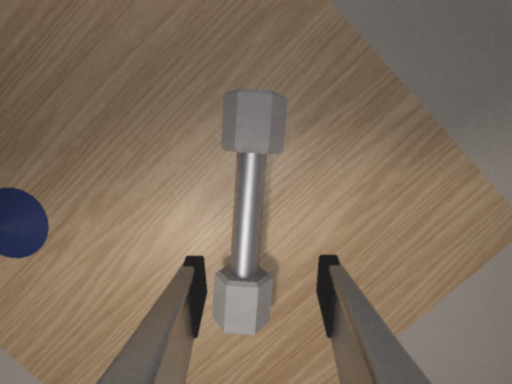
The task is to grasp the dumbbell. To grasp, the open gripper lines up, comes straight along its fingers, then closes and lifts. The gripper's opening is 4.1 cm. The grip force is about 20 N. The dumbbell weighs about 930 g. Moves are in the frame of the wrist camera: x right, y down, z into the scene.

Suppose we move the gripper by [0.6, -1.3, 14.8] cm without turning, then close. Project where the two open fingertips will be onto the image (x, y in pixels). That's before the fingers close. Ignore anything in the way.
[241, 213] and [290, 213]

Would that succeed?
No

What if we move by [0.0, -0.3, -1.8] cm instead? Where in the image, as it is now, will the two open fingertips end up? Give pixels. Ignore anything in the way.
[197, 280] and [328, 279]

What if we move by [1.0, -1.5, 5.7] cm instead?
[239, 219] and [315, 218]

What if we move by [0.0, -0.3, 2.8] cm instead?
[215, 252] and [305, 252]

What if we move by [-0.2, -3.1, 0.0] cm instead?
[201, 189] and [312, 188]

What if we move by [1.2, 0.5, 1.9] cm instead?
[240, 274] and [336, 273]

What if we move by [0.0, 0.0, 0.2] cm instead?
[206, 273] and [316, 272]

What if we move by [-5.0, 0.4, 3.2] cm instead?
[110, 265] and [197, 265]
